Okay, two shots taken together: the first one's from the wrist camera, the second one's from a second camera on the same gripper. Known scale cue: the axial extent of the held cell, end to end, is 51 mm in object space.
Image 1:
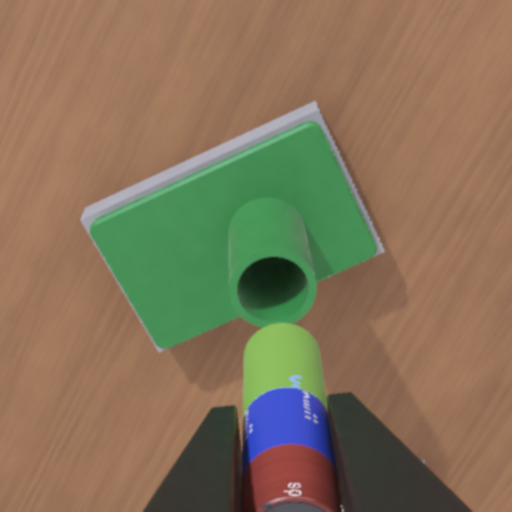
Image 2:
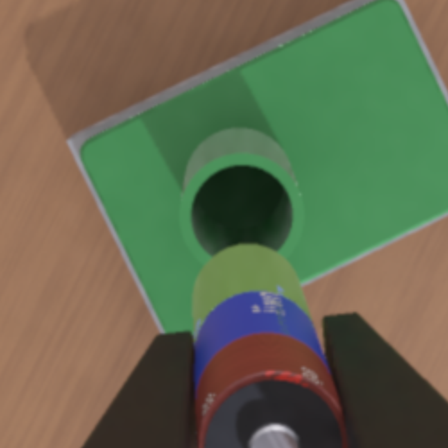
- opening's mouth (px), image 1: (273, 289)
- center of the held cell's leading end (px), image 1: (282, 356)
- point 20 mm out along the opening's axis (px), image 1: (277, 334)
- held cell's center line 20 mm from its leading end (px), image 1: (285, 416)
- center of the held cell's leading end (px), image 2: (247, 297)
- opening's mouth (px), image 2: (241, 215)
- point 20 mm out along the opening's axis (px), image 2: (244, 242)
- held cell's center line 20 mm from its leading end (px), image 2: (255, 345)
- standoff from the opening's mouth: 35.3 mm
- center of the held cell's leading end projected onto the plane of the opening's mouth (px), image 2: (242, 240)
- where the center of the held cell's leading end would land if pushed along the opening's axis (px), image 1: (272, 273)

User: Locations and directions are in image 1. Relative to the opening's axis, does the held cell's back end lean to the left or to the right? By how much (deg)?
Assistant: 1 deg left

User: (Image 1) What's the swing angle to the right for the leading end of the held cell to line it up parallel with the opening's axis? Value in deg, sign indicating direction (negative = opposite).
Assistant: -1

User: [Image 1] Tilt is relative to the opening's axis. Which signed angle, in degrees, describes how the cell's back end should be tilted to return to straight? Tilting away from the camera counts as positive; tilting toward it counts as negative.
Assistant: +2°

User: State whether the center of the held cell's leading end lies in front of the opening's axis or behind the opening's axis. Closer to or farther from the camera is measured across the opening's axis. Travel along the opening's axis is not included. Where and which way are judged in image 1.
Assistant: in front

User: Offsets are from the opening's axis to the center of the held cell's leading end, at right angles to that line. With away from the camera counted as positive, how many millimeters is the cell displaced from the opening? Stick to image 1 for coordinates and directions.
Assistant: -3.9 mm
